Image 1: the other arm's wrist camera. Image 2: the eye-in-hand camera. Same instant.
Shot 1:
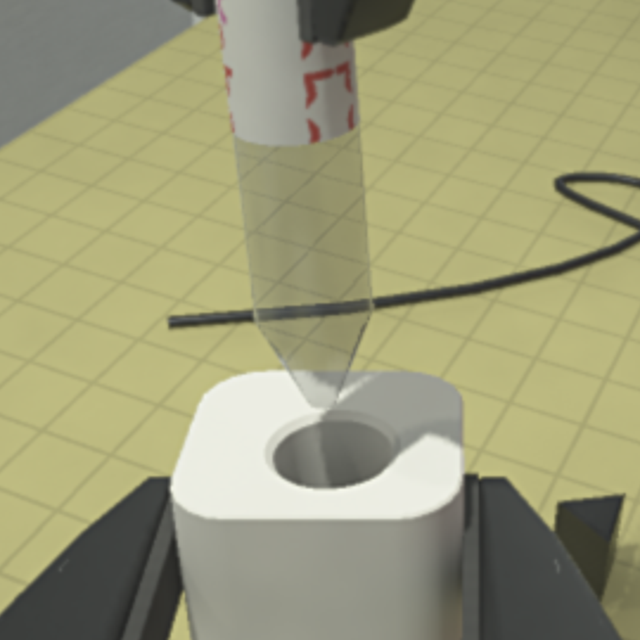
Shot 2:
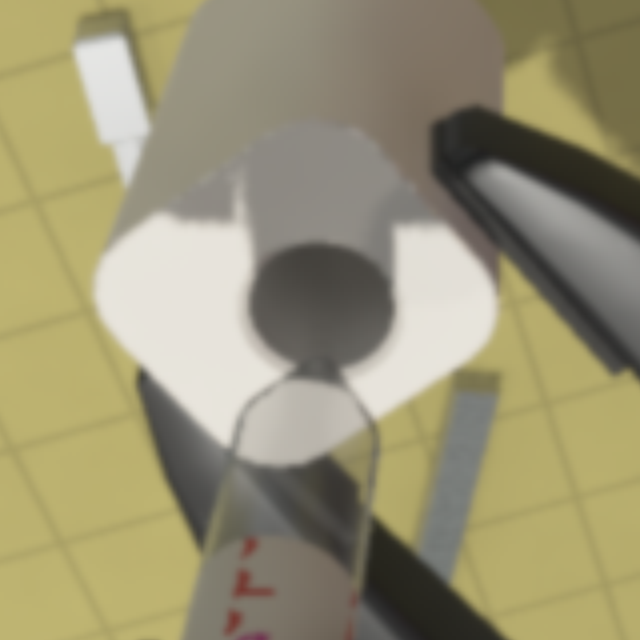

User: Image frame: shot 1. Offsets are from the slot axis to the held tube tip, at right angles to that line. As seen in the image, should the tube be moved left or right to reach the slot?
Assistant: Right

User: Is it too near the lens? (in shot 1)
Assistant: Yes

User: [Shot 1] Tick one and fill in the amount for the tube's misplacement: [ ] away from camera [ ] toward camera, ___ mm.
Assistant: Toward camera, 2 mm

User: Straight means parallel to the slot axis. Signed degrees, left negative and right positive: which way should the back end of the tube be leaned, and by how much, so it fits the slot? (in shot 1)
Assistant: +1.6°

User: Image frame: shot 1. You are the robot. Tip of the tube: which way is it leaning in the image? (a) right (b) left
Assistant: a

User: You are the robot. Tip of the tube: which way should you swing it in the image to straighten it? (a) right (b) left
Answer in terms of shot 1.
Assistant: b
